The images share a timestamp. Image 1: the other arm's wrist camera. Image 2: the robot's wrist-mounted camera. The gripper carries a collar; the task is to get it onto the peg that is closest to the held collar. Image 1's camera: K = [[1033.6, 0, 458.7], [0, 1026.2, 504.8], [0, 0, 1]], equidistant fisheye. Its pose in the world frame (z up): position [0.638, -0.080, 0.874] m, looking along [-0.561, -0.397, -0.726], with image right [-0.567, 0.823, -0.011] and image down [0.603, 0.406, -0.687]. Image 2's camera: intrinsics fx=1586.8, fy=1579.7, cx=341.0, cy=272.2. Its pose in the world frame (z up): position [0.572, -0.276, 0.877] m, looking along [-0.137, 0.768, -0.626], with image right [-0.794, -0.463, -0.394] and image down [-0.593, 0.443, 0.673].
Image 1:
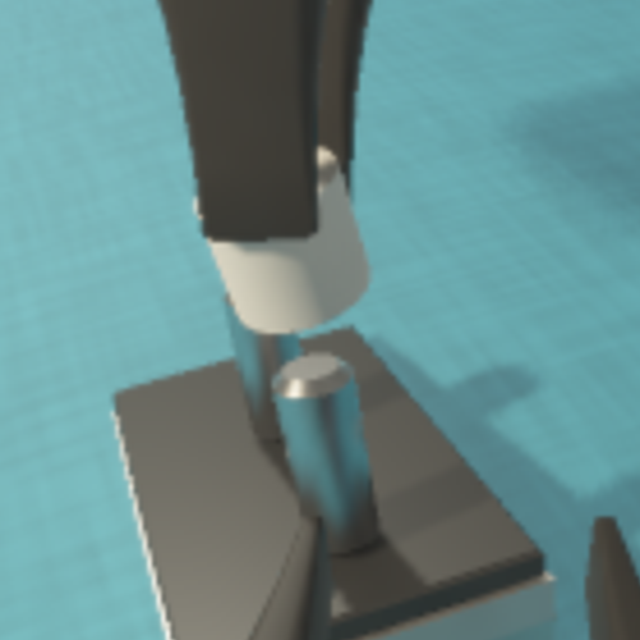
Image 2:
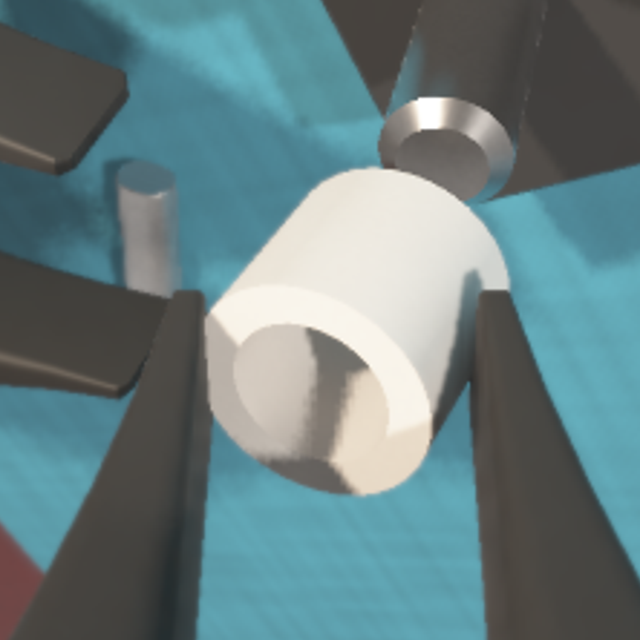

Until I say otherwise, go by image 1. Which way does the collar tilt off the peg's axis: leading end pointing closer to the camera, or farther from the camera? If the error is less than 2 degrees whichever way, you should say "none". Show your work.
If it were straight, the collar would be seen about 69° from end-on
It's seen about 58° from end-on
Its back end leans 69 - 58 = 11° closer to the camera, so its leading end points farther from the camera
Answer: farther
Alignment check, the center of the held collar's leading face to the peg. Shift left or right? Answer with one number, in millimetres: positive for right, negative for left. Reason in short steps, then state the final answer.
Leading end at (304, 291), peg at (310, 367)
Gap along the axis ≈ 13.4 mm
Pushed straight on, it lands at (318, 371)
Its miss has a component of 7.4 px right
Scale that way ≈ 6.5 px/mm
Offset = 7.4 / 6.5 = 1.1 mm
Answer: -1.1
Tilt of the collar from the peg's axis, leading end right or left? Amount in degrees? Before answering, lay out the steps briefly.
Leading end at (304, 291)
10 mm back along its center line: (284, 235)
If it were straight, that would be at (292, 228)
The difference has a component of 9.6 px left
At about 7.02 px/mm, that's 9.6 / 7.02 = 1.4 mm
Its back end leans asin(1.4 / 10) = 8° that way, so its leading end points right
Answer: right, 8 degrees
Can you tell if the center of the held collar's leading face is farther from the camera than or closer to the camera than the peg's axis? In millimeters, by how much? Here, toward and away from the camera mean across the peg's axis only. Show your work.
Image 1: leading end at (304, 291), peg at (310, 367)
Image 2: leading end at (399, 268), peg at (442, 166)
Let g be the gap along the axis, d the offset away from image 1's camera, and s the offset to the right in image 1
s ≈ 1.1 mm
In image 1 it looks 11.3 mm out along the axis: 0.9 g + 0.43 d = 11.3
In image 2 it looks -1.3 mm across the axis (right is positive): 0.91 d + 0.41 s = -1.3
Solving: g = 13.5 mm, d = -1.9 mm
Answer: closer, 1.9 mm
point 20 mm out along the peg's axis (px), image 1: (288, 247)
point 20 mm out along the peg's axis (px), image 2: (404, 306)
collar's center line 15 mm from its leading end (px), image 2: (329, 366)
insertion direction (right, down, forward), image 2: [0.20, -0.64, 0.74]
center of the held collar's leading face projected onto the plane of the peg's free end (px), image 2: (424, 177)
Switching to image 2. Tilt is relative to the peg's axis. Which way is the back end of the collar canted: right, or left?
It's canted left.
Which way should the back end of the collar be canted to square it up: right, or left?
It should be canted right.
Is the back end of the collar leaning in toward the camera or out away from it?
toward
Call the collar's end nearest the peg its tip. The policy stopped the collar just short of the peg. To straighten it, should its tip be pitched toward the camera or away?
Its tip should be pitched toward the camera.
